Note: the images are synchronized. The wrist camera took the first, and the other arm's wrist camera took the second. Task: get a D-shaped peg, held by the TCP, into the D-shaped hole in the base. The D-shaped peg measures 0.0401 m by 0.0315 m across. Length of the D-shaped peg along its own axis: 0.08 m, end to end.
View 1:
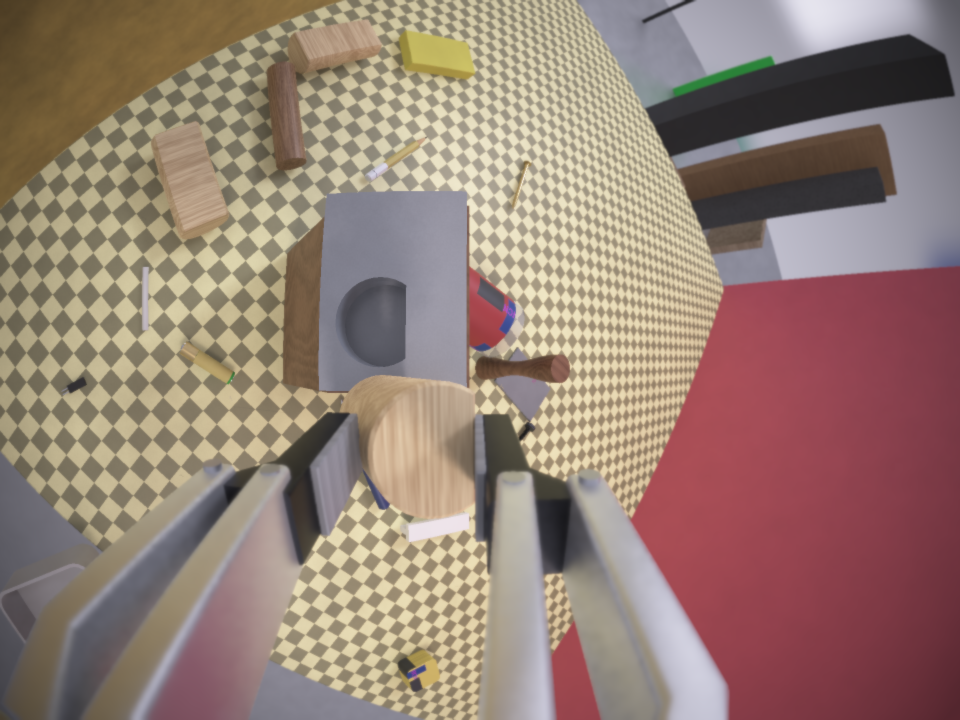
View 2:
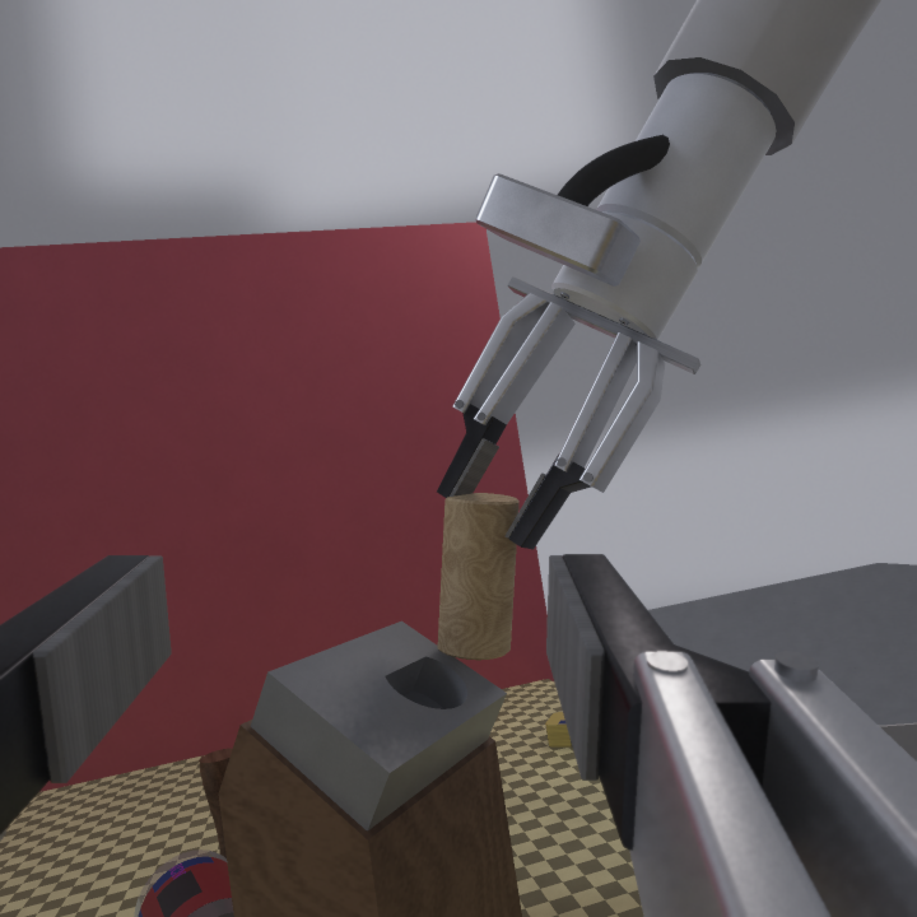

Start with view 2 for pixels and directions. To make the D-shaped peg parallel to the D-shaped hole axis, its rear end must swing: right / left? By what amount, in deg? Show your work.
Tip at (472, 647)
50 mm back along its center line: (477, 553)
If it were straight, that would be at (505, 563)
The difference has a component of 29.9 px left
At about 1.95 px/mm, that's 29.9 / 1.95 = 15.3 mm
Its rear end leans asin(15.3 / 50) = 18° that way, so its tip points right
Answer: 18° right
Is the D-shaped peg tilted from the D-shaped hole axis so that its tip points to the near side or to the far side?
near side
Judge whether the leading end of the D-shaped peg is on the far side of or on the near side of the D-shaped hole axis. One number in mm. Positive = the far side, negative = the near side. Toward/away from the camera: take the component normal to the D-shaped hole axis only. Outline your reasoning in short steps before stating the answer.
Tip at (472, 647), D-shaped hole at (425, 679)
Gap along the axis ≈ 3.6 mm
Pushed straight in, it lands at (470, 653)
Its miss has a component of 41.9 px to the far side
Scale that way ≈ 1.01 px/mm
Offset = 41.9 / 1.01 = 41.5 mm
Answer: 41.5
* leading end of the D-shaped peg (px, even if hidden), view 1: (382, 419)
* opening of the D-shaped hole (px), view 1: (379, 321)
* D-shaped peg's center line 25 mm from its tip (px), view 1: (395, 426)
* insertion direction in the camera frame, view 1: [-0.08, 0.02, 1.00]
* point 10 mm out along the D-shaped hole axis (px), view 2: (432, 662)
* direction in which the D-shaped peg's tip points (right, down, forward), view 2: [-0.05, 1.00, 0.07]
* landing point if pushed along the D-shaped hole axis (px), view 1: (383, 418)
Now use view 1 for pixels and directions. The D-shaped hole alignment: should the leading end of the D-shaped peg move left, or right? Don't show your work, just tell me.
left
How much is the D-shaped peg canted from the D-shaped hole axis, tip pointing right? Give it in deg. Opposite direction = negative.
-19
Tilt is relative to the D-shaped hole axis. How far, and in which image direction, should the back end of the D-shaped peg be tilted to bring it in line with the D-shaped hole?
19° to the left
